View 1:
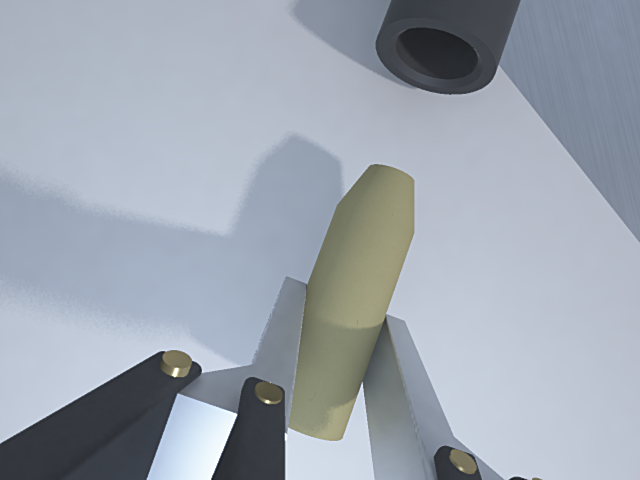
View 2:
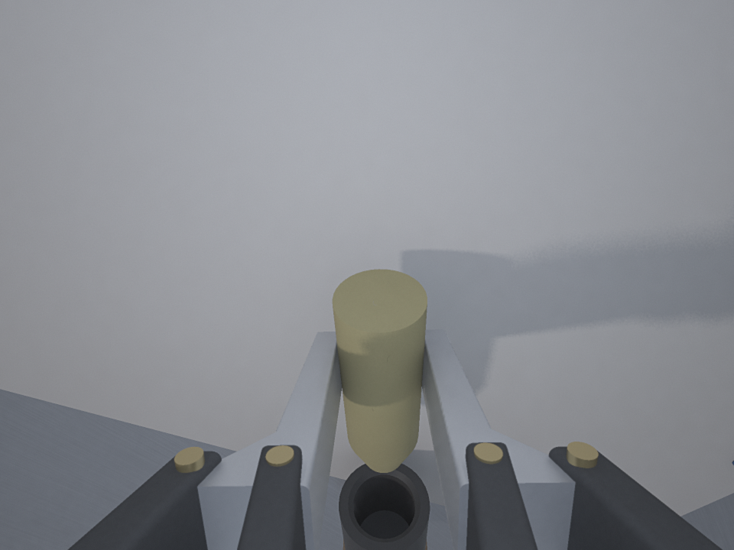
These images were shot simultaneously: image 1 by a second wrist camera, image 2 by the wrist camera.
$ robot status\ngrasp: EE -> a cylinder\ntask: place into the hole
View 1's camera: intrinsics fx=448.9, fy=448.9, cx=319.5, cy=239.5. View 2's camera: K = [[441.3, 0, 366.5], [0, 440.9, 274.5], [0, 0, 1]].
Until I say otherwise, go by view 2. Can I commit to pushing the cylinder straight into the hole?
Yes. It's lined up and straight, so guide it straight in.
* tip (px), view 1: (391, 174)
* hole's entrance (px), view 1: (433, 60)
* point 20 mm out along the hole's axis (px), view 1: (412, 118)
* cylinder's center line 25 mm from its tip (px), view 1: (362, 253)
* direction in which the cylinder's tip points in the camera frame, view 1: [0.35, -0.93, 0.12]
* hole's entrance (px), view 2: (384, 502)
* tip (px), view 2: (383, 453)
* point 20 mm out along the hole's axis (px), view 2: (383, 479)
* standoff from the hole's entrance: 38.6 mm
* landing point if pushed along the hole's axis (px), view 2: (384, 502)
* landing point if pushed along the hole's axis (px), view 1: (433, 60)
